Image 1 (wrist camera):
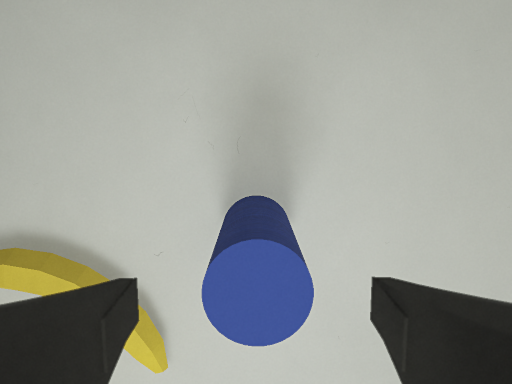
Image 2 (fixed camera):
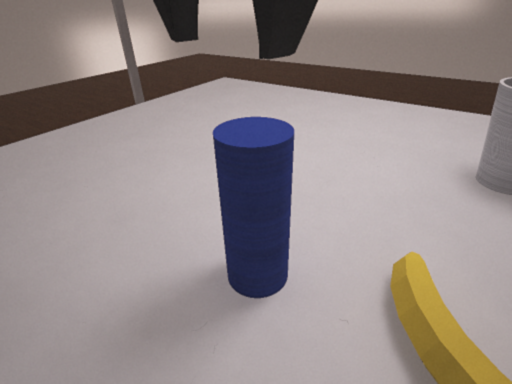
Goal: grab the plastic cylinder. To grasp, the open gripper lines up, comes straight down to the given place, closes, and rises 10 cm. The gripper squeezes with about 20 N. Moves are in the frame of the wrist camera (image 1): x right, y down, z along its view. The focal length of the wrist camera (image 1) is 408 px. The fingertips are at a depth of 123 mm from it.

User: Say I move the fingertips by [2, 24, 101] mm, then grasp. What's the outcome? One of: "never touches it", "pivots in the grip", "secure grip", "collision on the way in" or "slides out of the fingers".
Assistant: secure grip

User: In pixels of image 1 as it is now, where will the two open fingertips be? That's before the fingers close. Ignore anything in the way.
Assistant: [196, 293] and [323, 293]

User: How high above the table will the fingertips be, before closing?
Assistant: 67 mm
